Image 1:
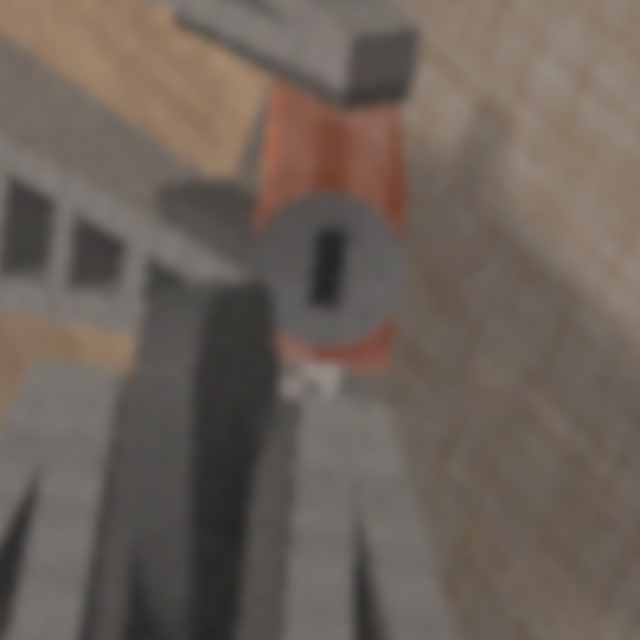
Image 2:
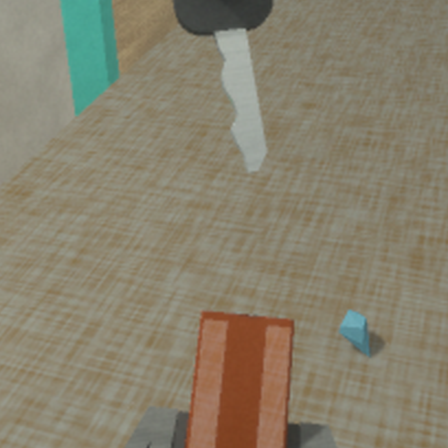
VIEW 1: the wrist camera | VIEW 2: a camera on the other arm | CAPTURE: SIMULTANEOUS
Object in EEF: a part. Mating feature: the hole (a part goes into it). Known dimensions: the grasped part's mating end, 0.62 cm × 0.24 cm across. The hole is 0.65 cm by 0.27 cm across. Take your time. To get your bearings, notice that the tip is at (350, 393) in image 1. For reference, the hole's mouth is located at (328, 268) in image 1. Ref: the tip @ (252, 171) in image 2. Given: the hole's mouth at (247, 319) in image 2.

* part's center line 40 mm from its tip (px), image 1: (186, 483)
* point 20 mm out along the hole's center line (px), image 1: (327, 378)
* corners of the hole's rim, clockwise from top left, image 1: (316, 225), (349, 229), (340, 311), (307, 307)
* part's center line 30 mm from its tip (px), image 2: (225, 13)
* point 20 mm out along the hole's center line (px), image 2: (258, 201)
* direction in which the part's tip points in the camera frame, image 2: [0.17, 0.97, -0.18]
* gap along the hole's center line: 26 mm
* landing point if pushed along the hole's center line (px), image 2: (237, 319)
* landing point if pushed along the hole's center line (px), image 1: (348, 249)
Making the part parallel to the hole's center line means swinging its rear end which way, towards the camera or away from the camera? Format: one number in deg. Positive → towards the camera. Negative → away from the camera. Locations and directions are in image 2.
-15
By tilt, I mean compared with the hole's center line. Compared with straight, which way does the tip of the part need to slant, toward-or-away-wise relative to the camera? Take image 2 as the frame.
Toward the camera
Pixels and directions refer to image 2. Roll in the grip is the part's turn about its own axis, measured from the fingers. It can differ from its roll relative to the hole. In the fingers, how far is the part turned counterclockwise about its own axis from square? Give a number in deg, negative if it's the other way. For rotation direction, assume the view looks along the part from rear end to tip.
6
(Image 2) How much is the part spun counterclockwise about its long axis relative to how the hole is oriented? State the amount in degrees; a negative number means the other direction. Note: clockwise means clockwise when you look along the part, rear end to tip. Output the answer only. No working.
8
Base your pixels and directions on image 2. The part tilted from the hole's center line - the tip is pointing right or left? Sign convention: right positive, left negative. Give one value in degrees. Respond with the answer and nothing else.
15
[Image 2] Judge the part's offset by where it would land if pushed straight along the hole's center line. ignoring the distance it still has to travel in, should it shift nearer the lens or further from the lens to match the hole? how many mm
nearer the lens, 1 mm
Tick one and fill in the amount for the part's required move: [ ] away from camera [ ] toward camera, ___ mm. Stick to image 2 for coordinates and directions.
Toward camera, 1 mm
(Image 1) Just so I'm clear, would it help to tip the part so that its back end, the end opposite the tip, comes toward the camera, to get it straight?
No
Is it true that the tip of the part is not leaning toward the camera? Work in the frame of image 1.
Yes
